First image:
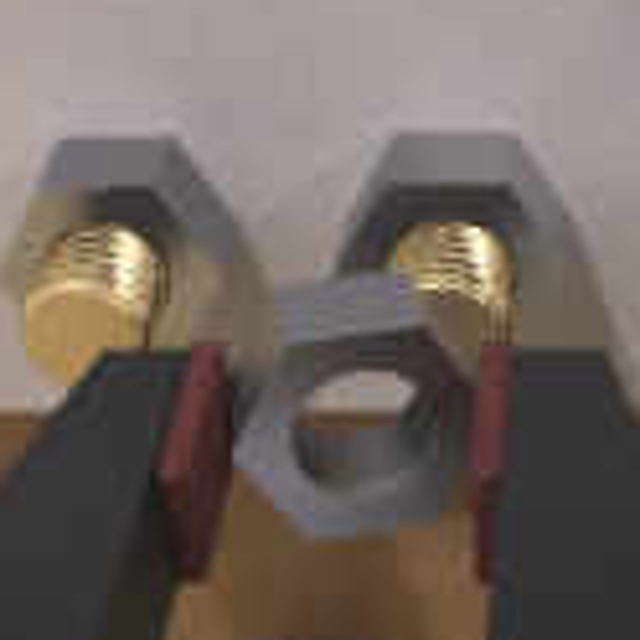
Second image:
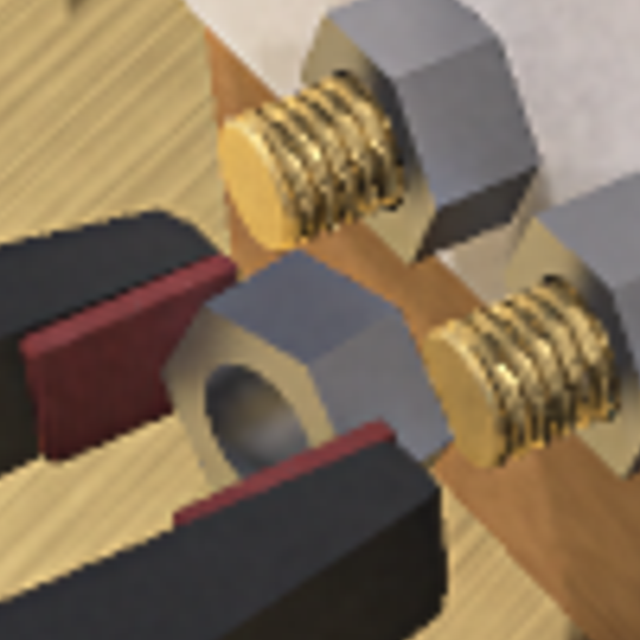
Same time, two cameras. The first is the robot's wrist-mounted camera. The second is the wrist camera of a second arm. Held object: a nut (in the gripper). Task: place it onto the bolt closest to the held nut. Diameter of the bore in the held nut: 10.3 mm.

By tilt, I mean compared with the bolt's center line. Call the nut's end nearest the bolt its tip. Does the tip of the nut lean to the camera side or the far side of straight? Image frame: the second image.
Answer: It leans to the far side, by 13.0°.

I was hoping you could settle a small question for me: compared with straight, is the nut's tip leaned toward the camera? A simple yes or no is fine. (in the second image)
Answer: No

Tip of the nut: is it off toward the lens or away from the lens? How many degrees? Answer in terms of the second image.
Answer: Away from the lens, 13.0°

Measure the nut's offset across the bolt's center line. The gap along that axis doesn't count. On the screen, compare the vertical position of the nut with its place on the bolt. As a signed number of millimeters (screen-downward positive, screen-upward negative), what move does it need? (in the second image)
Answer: +4.2 mm

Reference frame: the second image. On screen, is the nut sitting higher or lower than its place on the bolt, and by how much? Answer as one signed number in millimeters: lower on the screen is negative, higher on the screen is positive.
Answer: +4.2 mm

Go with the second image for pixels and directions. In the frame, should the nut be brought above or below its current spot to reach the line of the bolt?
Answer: Below

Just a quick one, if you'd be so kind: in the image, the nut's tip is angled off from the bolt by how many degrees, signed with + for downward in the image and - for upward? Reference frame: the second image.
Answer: -7.6°

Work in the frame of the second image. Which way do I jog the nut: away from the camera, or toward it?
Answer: toward

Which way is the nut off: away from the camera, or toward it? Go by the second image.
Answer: away
